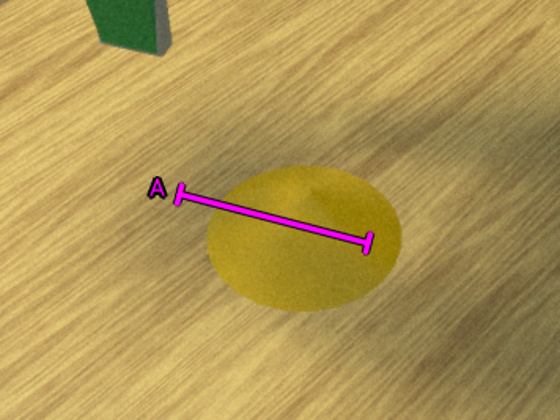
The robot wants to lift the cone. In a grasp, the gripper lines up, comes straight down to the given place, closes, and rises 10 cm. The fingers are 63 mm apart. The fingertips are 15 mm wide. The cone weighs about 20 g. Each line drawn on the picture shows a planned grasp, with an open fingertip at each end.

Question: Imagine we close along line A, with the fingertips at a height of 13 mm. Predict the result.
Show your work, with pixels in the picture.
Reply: Open fingertips: (179, 194) and (368, 243)
Way in: clear.
The fingers overlap it by 7 mm from their tips.
They meet a corner or a slope.
That's too steep for friction to hold.
Answer: It slips out of the fingers as they lift.
